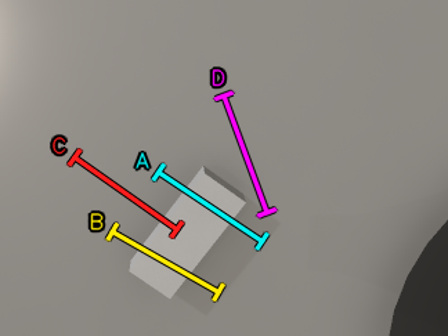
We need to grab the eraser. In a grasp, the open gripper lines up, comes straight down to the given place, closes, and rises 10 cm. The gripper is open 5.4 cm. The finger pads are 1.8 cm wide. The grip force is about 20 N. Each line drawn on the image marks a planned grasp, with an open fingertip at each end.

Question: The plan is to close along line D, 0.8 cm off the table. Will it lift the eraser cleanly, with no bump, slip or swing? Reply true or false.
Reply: false
